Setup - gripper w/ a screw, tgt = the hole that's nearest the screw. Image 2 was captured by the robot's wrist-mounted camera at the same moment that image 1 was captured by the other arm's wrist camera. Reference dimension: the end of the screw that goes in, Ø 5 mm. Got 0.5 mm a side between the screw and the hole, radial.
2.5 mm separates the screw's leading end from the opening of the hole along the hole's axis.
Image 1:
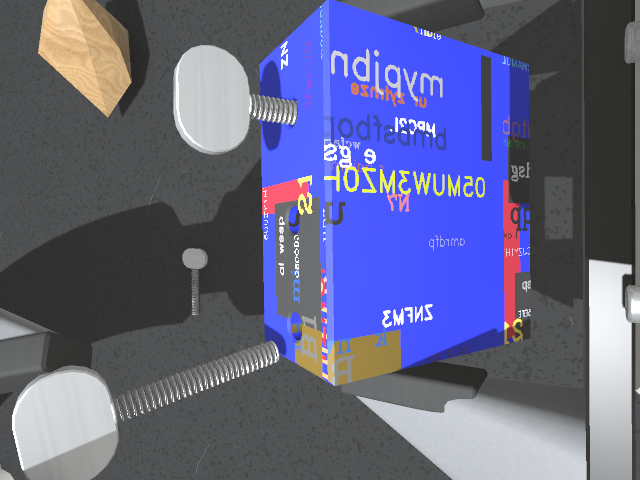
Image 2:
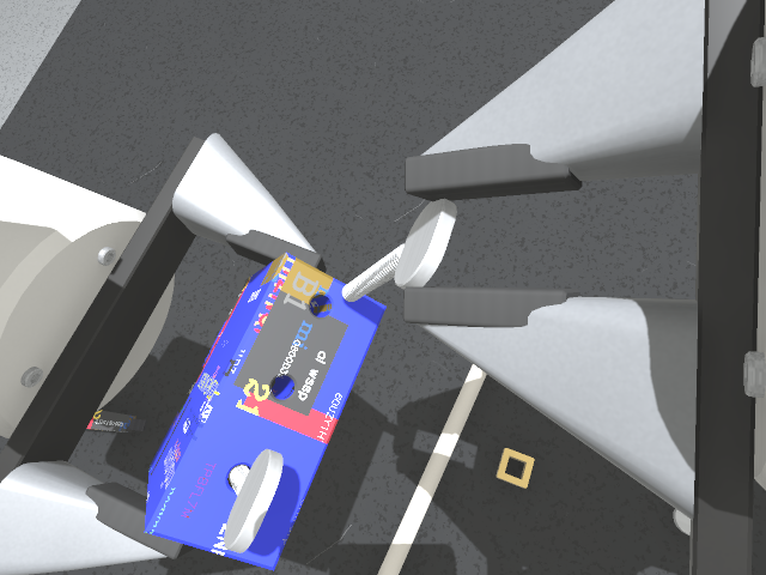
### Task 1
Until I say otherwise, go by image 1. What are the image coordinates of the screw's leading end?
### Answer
(274, 350)
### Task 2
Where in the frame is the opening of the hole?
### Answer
(294, 326)
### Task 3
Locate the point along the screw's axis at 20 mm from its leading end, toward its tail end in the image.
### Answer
(183, 384)
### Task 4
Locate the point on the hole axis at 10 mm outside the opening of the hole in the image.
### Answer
(249, 333)
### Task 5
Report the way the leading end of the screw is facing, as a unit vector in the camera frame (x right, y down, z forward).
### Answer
[0.82, -0.17, 0.55]
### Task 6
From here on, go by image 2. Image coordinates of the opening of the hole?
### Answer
(321, 305)
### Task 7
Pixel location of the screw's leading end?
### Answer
(350, 293)
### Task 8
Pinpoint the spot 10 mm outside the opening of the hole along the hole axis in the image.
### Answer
(334, 303)
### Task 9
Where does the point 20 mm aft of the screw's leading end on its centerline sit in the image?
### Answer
(382, 271)
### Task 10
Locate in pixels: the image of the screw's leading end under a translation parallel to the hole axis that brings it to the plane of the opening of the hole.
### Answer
(346, 294)
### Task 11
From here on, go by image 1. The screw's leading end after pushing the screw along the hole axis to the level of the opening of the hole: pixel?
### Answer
(284, 349)
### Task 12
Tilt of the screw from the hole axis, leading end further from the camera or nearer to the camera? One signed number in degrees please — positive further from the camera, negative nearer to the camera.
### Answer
0.6
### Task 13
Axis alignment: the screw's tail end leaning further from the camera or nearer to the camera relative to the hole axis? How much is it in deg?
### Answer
0.6° nearer
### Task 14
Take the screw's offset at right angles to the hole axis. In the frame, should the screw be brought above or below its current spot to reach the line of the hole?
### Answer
Above
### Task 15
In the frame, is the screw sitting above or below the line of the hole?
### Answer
Below
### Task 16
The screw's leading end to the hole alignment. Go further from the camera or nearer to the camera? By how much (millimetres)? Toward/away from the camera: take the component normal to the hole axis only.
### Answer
6.4 mm nearer
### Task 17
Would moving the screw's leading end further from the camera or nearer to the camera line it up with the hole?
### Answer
nearer
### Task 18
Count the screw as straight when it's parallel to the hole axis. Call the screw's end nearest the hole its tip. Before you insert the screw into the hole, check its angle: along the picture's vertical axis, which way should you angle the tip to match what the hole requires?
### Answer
Down
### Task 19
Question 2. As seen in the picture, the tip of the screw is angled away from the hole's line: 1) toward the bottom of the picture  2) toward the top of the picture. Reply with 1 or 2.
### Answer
2
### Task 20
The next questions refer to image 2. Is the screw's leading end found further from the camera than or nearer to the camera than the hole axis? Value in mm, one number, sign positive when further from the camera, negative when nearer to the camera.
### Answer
7.6
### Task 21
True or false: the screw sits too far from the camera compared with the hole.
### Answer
True
